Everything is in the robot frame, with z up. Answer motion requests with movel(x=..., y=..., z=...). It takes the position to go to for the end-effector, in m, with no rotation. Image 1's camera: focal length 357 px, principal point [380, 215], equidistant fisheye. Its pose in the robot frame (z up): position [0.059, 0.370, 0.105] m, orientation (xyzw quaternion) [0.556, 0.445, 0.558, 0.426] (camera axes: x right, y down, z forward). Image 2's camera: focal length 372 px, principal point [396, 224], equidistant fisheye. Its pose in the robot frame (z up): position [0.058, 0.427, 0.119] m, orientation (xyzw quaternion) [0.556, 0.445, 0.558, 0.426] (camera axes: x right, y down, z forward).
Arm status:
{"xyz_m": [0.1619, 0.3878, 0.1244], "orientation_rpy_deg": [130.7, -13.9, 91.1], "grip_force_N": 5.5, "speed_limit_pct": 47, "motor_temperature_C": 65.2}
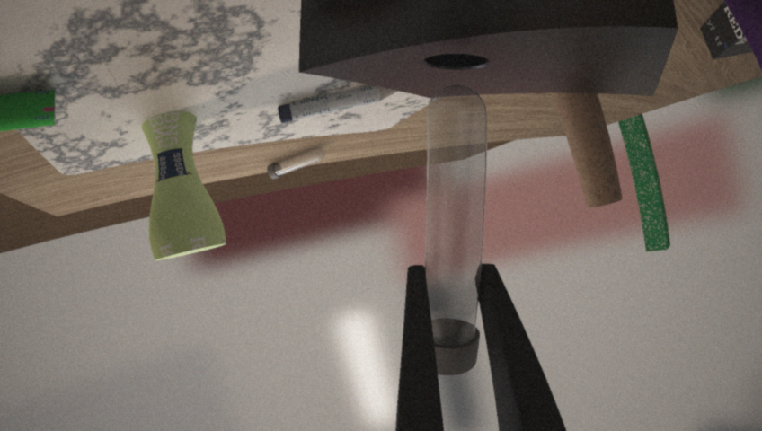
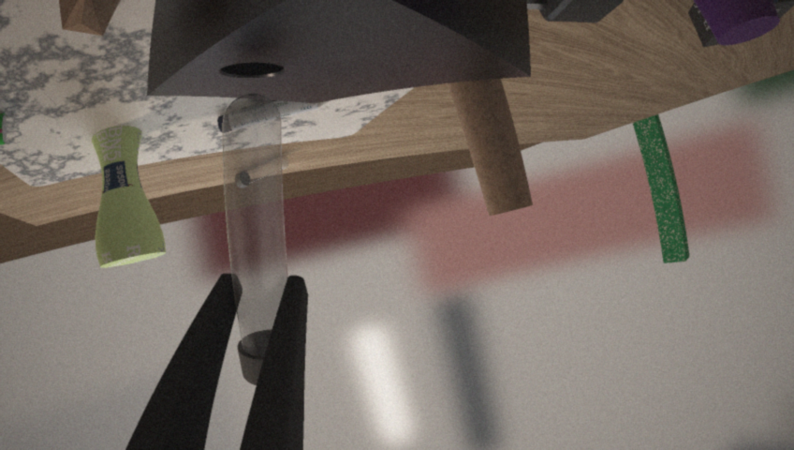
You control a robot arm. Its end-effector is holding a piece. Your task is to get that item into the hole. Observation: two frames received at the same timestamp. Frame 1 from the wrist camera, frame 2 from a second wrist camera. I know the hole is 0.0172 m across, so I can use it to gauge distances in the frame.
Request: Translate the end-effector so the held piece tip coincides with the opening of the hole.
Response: movel(x=0.1604, y=0.3892, z=0.1182)

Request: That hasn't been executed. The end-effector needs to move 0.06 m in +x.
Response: movel(x=0.2219, y=0.3878, z=0.1244)

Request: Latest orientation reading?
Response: [130.7, -13.9, 91.1]
